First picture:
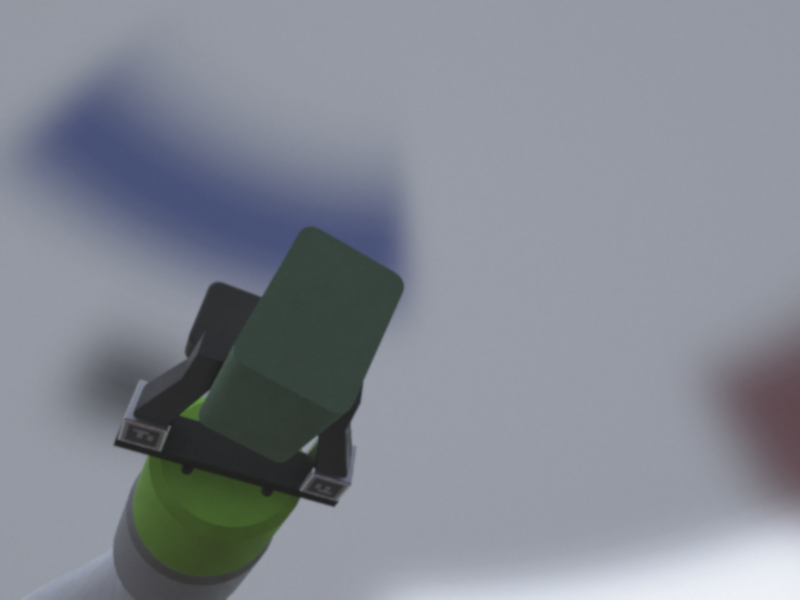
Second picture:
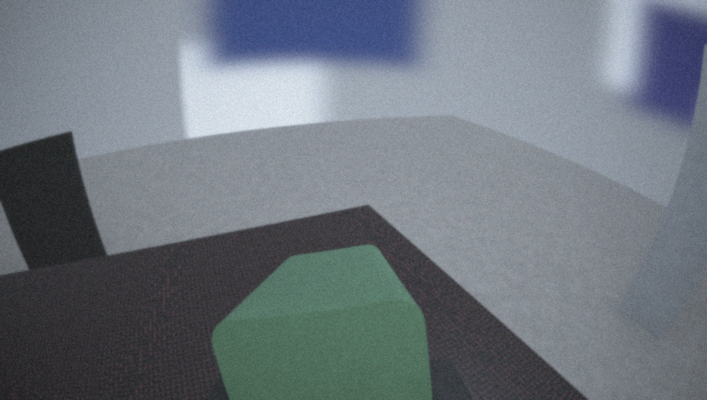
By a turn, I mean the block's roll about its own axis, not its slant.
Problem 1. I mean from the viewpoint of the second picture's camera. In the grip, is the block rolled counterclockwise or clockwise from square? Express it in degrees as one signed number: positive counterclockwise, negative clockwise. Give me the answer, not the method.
10.7
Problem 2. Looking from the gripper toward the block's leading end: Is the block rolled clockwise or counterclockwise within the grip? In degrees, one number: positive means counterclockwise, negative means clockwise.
10.7
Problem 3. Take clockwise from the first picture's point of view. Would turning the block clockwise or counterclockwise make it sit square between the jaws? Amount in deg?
Counterclockwise, 10.7°
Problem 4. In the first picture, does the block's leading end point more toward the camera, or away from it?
Toward
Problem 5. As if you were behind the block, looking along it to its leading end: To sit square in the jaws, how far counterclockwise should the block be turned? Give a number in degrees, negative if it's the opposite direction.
-10.7
